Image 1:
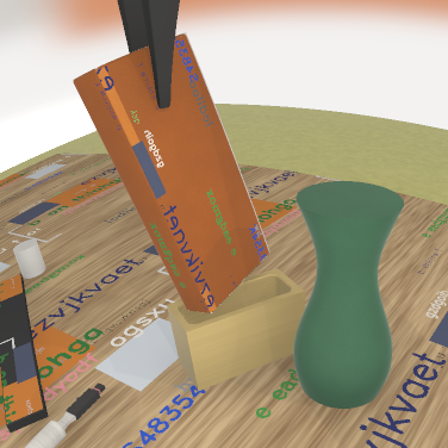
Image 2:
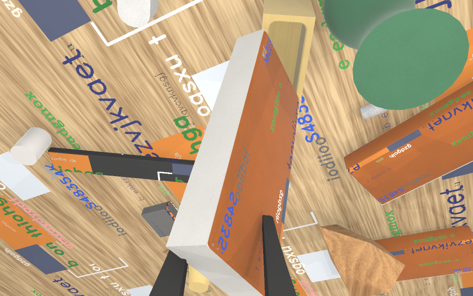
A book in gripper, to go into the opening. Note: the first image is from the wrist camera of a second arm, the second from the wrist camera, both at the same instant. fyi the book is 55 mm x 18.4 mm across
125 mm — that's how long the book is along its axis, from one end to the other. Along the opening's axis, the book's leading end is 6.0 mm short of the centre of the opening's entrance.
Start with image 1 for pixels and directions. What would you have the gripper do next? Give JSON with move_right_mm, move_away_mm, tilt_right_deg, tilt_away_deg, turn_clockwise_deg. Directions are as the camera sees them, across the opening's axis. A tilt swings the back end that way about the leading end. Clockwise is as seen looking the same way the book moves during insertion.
{"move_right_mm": 1.8, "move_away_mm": -7.3, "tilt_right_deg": 14, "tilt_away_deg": -1, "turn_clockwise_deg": 29}
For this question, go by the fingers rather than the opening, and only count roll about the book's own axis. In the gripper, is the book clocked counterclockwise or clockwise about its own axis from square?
counterclockwise
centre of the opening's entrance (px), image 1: [235, 297]
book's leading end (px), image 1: [229, 280]
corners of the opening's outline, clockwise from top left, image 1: [176, 305], [274, 273], [293, 289], [191, 325]
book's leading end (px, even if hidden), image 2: [270, 72]
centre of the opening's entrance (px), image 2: [282, 69]
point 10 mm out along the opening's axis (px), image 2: [282, 77]
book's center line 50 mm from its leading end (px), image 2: [256, 133]
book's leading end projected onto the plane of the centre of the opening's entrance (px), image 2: [270, 67]
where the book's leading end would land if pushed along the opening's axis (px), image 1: [231, 290]
